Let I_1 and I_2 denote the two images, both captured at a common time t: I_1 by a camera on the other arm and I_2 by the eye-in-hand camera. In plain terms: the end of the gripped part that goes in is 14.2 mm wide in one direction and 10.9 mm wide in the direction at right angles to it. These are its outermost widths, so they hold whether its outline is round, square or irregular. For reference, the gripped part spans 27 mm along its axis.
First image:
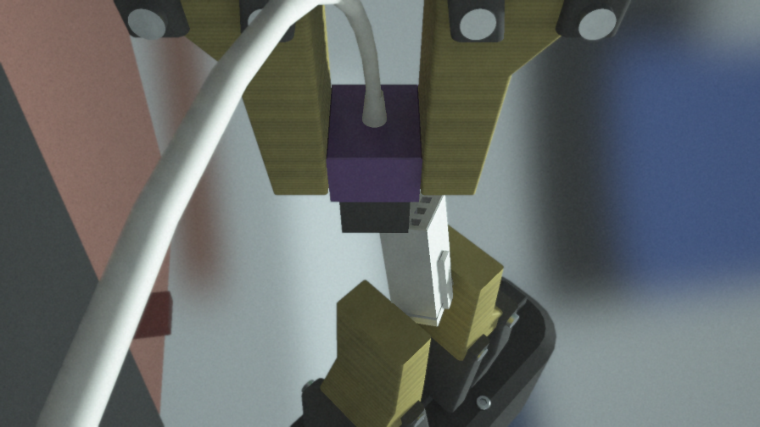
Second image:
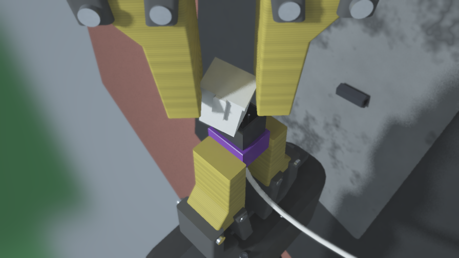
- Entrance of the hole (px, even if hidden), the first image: (375, 202)
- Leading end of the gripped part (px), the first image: (412, 208)
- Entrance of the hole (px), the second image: (238, 110)
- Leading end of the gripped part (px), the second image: (222, 116)
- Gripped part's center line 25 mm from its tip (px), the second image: (229, 85)
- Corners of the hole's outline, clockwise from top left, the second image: (215, 109), (235, 93), (262, 112), (242, 128)
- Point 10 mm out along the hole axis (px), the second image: (238, 92)
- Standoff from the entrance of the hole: 2.8 mm
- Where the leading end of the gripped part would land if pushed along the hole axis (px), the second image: (223, 121)
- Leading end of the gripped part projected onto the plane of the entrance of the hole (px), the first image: (412, 199)
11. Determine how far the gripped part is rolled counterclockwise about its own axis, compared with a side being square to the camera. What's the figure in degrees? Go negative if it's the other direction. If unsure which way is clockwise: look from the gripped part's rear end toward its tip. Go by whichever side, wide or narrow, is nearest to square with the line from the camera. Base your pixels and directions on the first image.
21
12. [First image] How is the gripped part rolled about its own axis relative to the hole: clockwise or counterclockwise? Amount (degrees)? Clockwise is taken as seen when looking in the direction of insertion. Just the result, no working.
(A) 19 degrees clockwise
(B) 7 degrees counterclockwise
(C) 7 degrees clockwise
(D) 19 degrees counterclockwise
D
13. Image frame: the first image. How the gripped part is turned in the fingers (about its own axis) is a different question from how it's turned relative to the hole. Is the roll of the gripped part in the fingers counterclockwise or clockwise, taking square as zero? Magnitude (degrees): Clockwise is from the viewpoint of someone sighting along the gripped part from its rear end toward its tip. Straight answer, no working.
Clockwise, 27 degrees
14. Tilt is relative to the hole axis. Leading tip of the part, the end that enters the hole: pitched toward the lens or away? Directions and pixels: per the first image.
Away
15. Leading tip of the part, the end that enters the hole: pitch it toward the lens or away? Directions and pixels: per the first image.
Toward the lens
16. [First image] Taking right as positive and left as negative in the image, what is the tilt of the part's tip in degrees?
-8°
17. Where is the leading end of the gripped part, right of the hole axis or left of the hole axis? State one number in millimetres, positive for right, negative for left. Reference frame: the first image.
8.0
